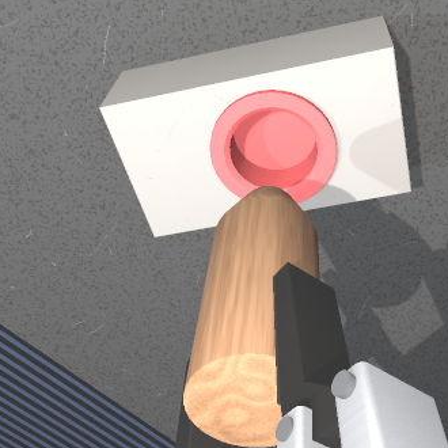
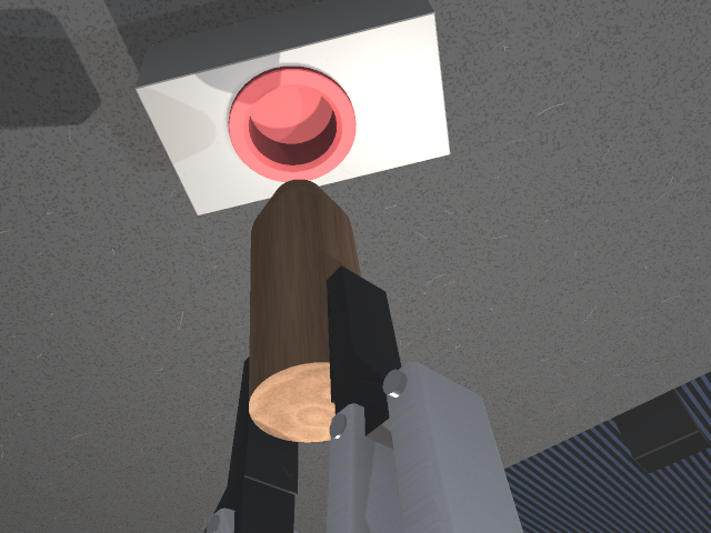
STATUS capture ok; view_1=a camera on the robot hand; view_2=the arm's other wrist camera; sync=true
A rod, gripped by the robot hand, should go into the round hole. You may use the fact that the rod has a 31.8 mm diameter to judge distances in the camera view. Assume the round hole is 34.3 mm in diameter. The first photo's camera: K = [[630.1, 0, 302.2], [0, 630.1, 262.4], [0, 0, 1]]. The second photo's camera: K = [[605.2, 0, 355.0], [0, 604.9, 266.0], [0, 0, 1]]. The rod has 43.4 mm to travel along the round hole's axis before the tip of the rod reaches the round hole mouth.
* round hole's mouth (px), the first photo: (273, 153)
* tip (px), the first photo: (268, 208)
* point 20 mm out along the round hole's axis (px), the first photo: (271, 179)
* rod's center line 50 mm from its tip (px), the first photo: (261, 308)
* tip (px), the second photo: (299, 200)
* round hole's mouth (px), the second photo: (293, 130)
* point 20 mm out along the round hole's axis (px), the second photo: (295, 157)
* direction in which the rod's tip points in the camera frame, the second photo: [-0.12, -0.67, 0.73]
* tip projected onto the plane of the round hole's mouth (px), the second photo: (293, 135)
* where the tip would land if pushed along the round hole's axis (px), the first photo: (273, 148)

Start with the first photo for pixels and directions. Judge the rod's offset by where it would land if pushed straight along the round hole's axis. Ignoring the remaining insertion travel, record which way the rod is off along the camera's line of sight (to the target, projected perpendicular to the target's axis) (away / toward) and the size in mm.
Toward, 2.2 mm

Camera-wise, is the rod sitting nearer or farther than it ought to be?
nearer
